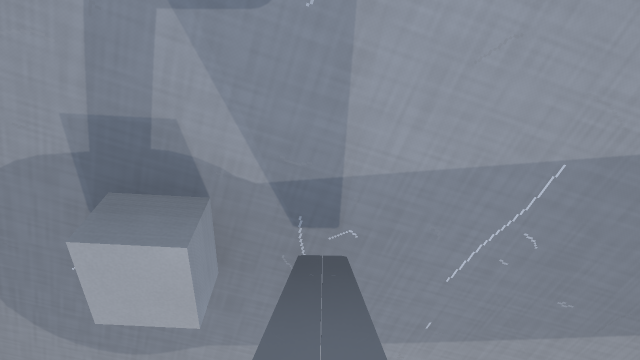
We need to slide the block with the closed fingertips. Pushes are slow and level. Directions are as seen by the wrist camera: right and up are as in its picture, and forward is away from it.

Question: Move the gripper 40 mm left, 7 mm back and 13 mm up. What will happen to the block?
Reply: It slides, and turns counterclockwise by about 30° (seen from above).

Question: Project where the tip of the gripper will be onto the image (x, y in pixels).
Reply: (177, 223)

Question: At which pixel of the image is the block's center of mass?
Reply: (153, 259)

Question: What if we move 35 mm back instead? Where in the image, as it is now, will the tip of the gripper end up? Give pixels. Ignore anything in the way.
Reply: (323, 300)
